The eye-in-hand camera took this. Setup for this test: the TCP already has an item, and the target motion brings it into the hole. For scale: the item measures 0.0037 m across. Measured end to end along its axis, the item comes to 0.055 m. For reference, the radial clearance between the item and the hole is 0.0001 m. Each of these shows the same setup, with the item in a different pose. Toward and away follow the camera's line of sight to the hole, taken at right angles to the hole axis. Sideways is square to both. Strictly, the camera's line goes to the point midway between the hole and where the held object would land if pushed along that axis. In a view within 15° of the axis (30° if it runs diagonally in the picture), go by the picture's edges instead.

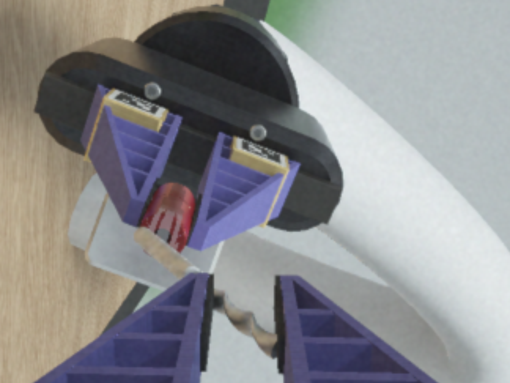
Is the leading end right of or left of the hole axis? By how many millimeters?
4 mm left

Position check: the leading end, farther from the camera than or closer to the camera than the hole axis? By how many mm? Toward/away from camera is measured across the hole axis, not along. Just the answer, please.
1 mm closer

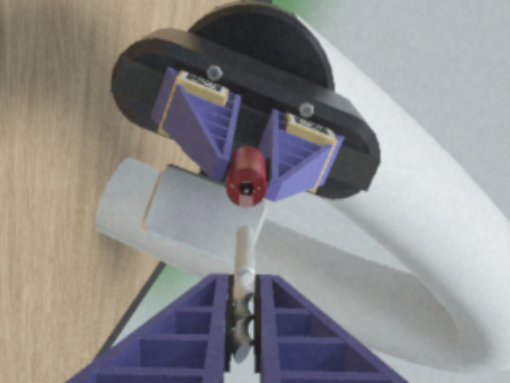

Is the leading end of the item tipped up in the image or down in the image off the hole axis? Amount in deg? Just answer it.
0°

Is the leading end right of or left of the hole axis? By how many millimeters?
0 mm

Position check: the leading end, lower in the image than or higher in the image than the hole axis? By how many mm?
0 mm

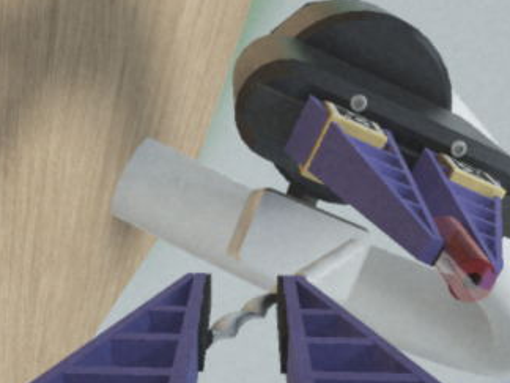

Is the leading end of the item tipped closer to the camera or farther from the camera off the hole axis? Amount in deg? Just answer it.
22° farther

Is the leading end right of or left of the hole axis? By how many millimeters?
17 mm left

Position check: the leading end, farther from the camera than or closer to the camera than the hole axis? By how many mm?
20 mm closer

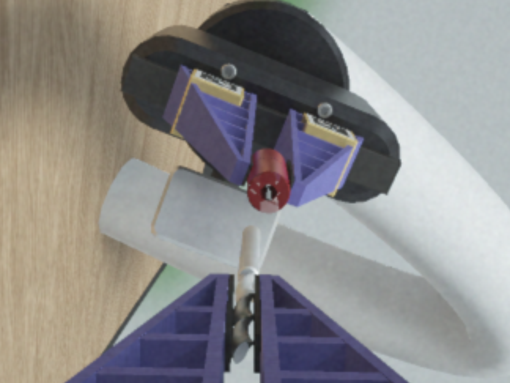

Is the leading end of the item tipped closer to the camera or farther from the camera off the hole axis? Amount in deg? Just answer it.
0°

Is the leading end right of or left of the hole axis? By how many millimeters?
4 mm left

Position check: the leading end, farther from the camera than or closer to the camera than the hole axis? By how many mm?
2 mm farther

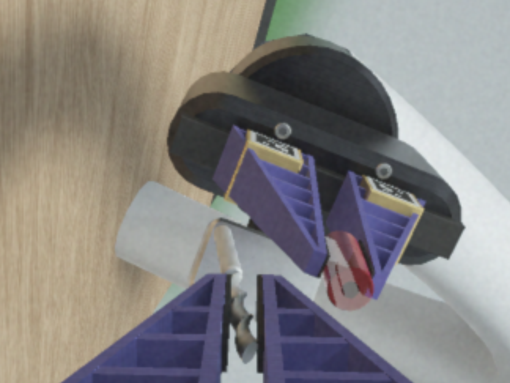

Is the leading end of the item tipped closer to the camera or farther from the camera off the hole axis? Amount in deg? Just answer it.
1° closer

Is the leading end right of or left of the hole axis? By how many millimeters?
25 mm left

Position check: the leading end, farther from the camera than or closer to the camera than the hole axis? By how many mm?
17 mm closer

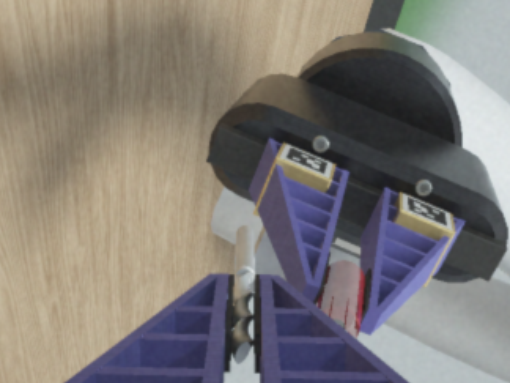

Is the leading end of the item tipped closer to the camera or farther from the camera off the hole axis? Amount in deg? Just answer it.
5° farther

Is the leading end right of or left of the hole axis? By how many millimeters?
24 mm left

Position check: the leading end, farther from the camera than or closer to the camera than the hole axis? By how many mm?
16 mm closer
